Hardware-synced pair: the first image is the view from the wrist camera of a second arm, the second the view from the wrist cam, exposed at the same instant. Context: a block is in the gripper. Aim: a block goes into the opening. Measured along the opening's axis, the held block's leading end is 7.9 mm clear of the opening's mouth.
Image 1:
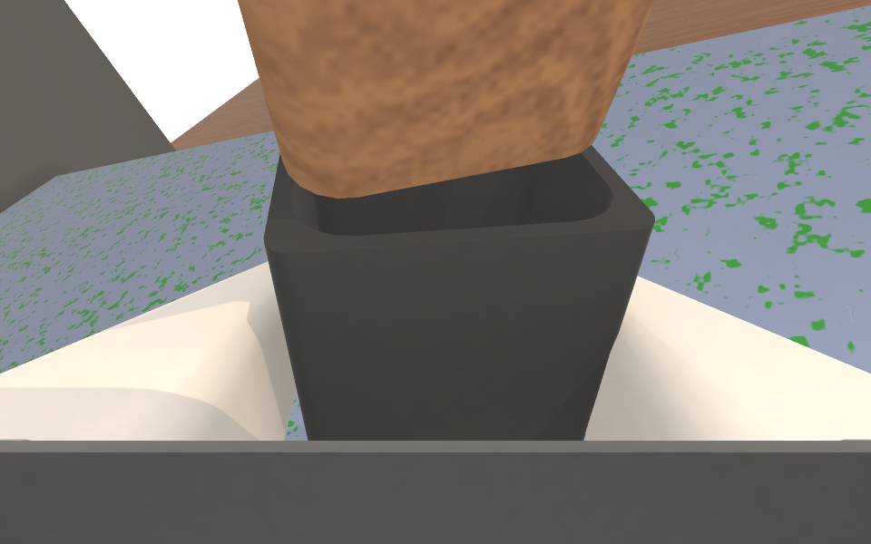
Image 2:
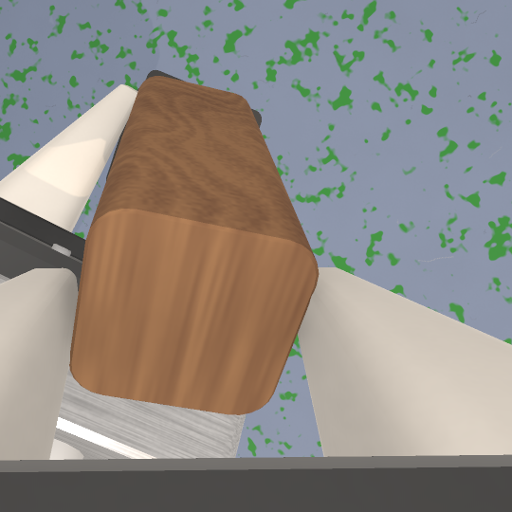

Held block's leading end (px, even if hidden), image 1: (419, 69)
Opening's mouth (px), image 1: (441, 152)
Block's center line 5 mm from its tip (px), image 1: (421, 20)
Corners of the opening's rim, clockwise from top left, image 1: (304, 106), (535, 98), (635, 217), (287, 240)
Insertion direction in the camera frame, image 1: [-0.02, 0.79, 0.61]
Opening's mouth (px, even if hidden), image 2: (188, 150)
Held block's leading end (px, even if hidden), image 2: (186, 141)
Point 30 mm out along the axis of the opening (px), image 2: (209, 144)
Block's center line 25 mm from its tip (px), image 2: (187, 175)
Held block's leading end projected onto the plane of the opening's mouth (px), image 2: (182, 143)
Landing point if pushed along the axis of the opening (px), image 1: (419, 147)

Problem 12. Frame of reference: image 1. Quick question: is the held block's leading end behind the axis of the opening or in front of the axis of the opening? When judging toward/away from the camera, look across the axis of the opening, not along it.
Behind

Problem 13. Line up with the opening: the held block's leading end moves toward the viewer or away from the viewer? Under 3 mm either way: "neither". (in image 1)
neither

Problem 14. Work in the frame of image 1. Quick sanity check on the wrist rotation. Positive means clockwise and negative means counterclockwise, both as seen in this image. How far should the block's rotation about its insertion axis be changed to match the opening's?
8.8°

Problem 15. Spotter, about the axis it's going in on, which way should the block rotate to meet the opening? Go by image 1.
Clockwise

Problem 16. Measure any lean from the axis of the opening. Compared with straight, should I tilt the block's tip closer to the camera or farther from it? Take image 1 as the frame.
Closer to the camera.

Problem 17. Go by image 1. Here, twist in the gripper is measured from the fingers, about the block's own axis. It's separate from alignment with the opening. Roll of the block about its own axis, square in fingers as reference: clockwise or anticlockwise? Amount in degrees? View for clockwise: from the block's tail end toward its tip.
12.5 degrees clockwise

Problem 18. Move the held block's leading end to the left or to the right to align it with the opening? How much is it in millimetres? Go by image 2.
1.5 mm right

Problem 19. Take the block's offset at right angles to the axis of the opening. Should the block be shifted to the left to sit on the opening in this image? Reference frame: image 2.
No
